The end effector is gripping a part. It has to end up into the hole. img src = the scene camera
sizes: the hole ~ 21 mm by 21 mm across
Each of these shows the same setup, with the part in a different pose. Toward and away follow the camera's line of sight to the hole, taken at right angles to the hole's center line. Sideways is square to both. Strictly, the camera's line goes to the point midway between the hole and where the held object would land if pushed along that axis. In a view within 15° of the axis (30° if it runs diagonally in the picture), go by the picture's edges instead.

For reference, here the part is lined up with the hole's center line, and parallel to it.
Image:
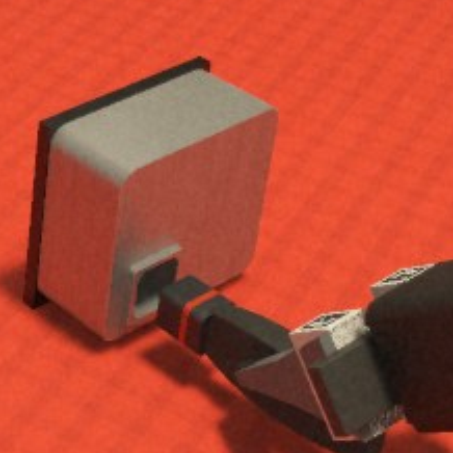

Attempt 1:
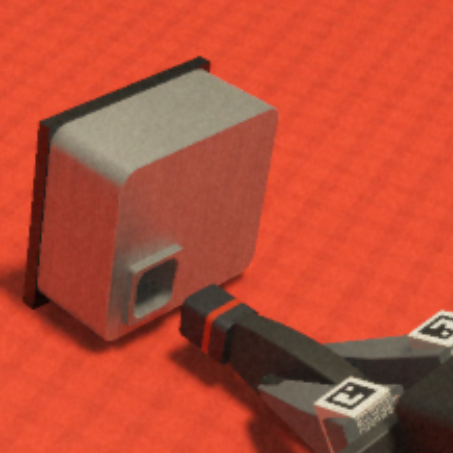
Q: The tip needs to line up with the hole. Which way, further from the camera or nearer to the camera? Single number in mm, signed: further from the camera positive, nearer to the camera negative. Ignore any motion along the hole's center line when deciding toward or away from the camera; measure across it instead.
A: -8.6
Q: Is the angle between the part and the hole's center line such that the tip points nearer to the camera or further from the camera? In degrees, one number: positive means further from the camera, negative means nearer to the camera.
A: 0
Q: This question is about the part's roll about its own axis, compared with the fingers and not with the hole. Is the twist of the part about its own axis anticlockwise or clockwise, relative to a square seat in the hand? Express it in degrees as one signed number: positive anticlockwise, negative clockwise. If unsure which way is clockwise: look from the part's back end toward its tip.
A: -10
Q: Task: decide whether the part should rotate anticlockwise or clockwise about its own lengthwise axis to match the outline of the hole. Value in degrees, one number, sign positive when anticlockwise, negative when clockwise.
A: -1
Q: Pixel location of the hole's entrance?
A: [156, 287]

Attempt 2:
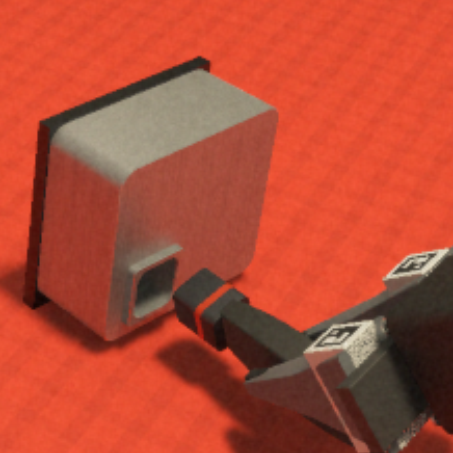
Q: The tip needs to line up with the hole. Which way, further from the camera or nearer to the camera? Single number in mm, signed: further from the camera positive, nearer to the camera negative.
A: -3.0
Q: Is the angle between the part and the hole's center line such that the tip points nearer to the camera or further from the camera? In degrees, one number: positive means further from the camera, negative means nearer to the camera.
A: 2
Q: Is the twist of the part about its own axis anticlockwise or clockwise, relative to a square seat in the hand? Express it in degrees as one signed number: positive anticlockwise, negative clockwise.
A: 15
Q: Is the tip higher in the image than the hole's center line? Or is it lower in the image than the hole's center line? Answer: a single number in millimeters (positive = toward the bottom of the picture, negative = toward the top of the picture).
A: -5.6
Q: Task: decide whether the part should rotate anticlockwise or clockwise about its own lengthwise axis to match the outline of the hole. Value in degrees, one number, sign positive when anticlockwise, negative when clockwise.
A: -21
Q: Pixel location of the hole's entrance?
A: [156, 287]

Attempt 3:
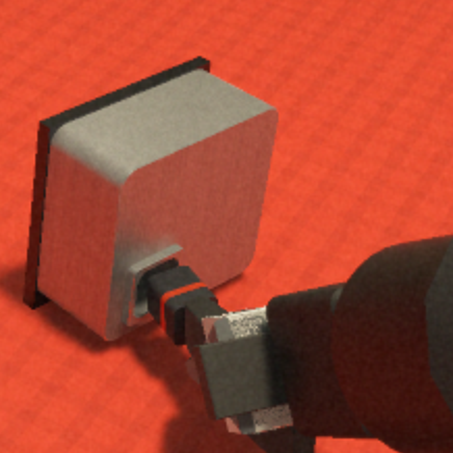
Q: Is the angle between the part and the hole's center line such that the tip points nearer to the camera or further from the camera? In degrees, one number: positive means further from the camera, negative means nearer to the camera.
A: 14
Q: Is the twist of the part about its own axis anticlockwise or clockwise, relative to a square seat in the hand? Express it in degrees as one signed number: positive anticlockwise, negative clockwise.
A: 8
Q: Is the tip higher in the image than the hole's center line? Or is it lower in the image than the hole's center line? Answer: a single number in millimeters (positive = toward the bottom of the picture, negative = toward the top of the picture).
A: -2.3
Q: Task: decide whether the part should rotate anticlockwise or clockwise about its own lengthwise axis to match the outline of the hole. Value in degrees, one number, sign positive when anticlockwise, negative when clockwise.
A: -8
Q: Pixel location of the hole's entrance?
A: [156, 287]

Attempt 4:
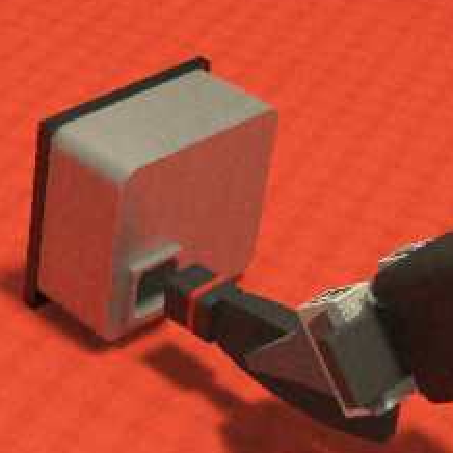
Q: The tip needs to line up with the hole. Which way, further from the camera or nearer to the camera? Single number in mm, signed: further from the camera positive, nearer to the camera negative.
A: 5.7
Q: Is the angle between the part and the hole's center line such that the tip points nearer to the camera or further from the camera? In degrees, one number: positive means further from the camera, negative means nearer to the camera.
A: 1
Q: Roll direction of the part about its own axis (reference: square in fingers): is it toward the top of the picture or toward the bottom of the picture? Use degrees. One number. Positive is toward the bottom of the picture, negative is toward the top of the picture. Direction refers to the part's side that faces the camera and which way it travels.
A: 0
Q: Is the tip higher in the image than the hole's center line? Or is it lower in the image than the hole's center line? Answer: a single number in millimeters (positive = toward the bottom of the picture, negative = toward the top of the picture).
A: -4.9
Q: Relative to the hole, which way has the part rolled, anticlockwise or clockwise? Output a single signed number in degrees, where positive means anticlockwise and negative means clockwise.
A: 0
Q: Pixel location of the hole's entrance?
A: [156, 287]

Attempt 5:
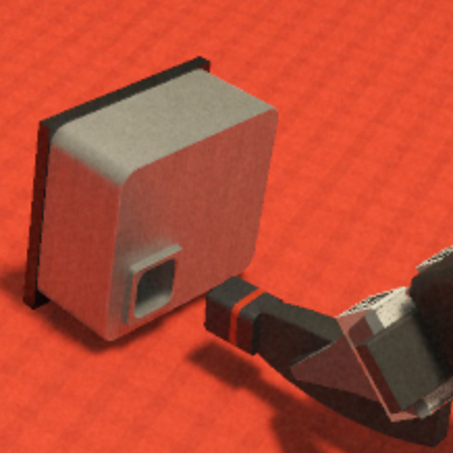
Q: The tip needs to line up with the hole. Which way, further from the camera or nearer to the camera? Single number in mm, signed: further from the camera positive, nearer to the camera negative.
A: -9.6
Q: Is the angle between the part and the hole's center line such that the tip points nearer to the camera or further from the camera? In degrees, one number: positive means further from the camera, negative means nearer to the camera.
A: 0
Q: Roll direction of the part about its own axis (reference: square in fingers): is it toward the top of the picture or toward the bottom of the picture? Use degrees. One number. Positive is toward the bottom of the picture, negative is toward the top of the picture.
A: 0
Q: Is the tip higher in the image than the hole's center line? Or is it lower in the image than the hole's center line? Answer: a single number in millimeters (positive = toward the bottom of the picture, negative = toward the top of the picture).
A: -8.8
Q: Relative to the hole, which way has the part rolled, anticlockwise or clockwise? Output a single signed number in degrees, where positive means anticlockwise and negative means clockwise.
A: 2
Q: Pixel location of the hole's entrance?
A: [156, 287]

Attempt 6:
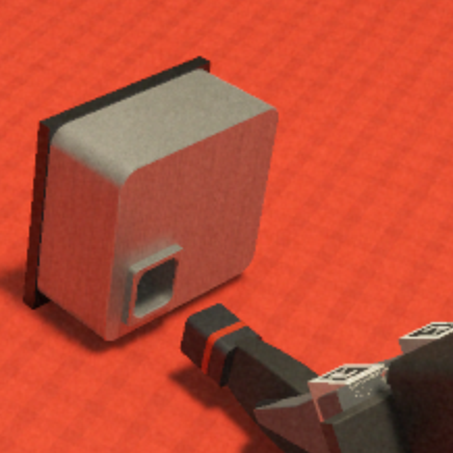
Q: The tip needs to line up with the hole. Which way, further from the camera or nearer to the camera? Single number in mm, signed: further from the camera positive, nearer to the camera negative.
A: -2.8
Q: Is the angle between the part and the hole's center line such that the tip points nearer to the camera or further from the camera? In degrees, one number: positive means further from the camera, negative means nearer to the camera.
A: 1
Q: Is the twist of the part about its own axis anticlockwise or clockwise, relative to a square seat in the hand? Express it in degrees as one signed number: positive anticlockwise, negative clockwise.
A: 0
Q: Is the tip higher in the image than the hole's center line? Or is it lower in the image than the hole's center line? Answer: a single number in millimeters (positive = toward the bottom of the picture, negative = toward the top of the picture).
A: 2.7
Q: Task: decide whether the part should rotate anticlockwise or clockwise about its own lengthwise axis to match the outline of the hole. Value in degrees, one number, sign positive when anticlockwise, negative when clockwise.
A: 0
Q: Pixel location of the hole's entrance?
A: [156, 287]

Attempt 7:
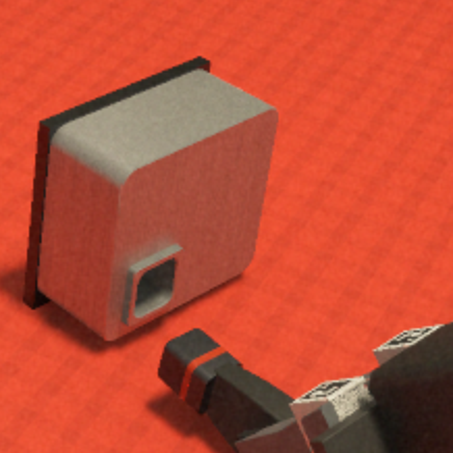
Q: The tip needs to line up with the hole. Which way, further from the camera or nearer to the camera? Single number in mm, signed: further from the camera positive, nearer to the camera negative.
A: 10.7
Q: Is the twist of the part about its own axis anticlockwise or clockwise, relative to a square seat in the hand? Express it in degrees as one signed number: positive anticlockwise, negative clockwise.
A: 0
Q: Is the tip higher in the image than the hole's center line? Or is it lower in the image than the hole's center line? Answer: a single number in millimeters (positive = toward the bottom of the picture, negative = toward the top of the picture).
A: 14.8
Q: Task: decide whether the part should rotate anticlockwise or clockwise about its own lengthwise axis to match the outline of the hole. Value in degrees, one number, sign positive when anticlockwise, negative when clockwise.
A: 0
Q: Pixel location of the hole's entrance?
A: [156, 287]
